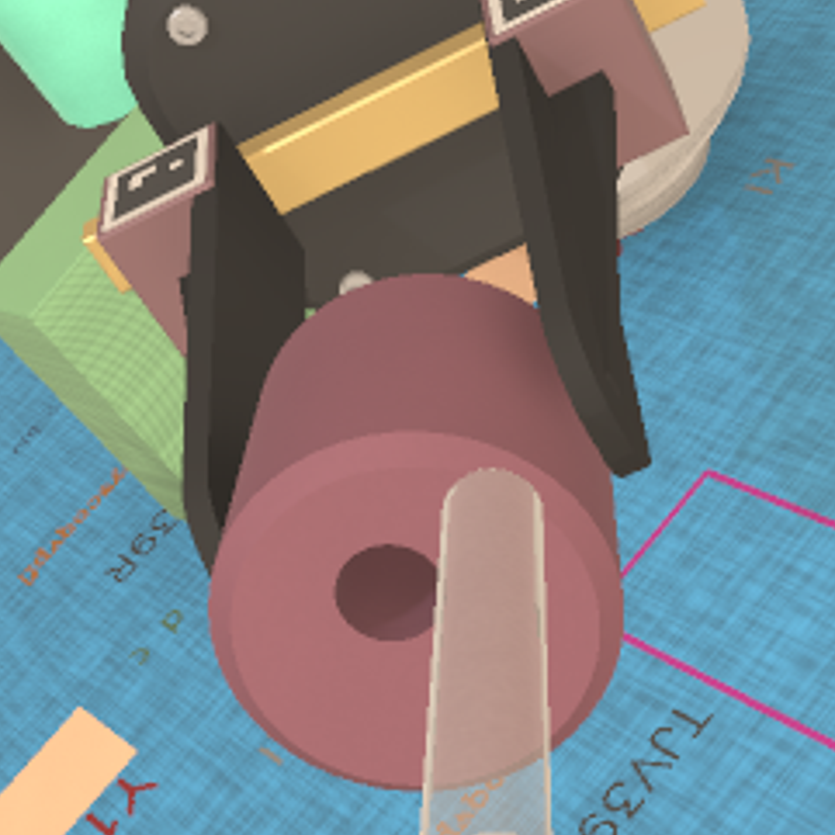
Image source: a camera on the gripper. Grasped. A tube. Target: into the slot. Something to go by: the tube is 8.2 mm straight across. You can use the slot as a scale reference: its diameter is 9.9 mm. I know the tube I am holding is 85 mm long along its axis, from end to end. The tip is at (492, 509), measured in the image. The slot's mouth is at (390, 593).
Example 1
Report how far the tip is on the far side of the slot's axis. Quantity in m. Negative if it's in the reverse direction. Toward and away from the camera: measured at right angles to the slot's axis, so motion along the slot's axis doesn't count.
-0.014
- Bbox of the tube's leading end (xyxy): [447, 468, 537, 548]
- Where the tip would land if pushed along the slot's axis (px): (493, 458)
